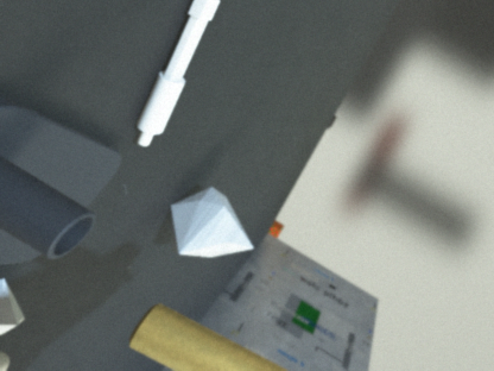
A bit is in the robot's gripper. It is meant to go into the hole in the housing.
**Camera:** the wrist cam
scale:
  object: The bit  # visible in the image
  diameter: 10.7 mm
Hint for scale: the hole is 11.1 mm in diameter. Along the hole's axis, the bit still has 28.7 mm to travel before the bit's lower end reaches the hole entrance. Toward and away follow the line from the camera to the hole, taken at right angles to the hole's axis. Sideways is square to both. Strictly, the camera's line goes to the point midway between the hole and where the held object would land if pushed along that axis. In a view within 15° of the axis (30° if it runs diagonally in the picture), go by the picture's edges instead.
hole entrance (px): [74, 235]
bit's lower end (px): [142, 322]
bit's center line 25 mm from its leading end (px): [225, 366]
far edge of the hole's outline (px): [80, 240]
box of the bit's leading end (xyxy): [129, 305, 154, 340]
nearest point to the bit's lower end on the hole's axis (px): [163, 290]
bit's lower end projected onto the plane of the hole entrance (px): [51, 266]

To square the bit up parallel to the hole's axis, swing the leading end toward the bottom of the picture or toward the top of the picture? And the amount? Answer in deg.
up, 3°

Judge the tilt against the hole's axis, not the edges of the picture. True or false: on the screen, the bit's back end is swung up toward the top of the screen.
True
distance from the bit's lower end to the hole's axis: 8.9 mm
